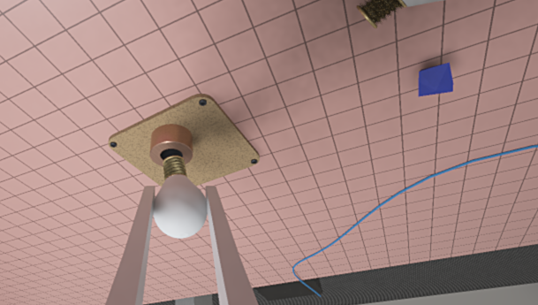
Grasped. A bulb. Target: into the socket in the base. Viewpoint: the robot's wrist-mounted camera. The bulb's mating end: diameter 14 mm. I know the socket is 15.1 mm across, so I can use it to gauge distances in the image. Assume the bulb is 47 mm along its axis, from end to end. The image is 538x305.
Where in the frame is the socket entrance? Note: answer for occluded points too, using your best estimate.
[171, 155]
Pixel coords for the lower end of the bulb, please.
[173, 162]
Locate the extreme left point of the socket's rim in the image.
[159, 155]
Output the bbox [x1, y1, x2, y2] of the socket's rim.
[159, 148, 182, 162]
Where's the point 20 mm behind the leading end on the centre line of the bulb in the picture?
[177, 190]
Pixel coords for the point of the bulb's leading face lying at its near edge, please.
[173, 155]
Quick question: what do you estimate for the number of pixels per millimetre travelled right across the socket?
1.5
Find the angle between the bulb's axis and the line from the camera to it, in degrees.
55 deg
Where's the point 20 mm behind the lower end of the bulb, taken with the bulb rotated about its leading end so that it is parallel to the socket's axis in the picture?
[173, 190]
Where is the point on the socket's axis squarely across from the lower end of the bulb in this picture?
[171, 167]
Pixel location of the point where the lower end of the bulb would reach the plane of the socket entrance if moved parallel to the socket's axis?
[173, 150]
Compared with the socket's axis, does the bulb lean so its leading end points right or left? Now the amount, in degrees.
Left, 7 deg
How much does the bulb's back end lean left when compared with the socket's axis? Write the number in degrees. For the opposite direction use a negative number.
-7
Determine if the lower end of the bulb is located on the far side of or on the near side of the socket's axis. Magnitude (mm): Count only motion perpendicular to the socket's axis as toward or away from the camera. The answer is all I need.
Near side, 5 mm
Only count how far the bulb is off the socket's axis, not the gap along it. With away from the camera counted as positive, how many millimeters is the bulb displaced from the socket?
-5 mm
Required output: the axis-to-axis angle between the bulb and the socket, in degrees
7 deg
